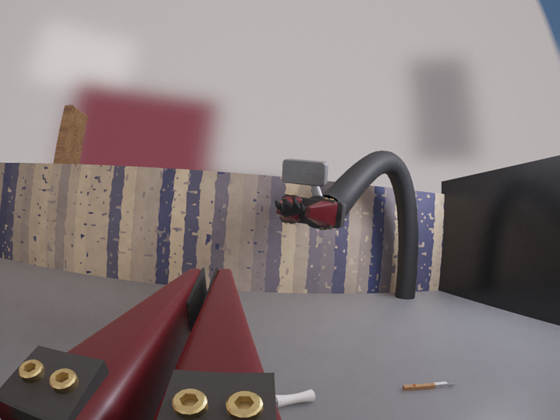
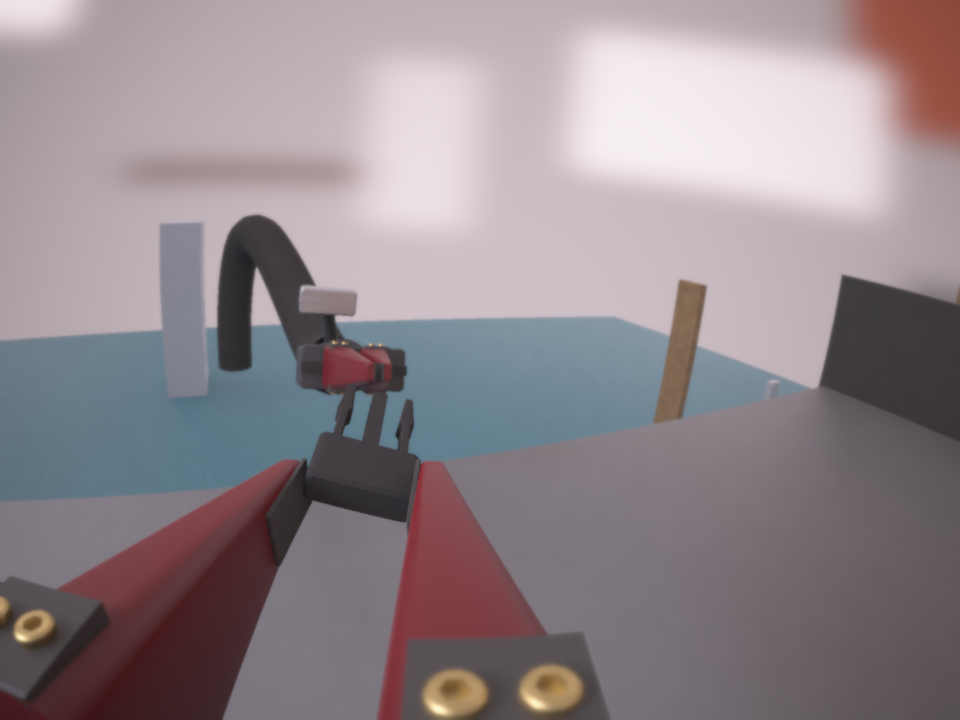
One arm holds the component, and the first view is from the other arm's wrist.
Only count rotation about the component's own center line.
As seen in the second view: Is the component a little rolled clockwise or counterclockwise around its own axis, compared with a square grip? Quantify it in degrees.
Clockwise, 18.1°
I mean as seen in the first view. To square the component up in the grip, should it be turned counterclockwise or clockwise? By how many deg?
Clockwise, 18.1°
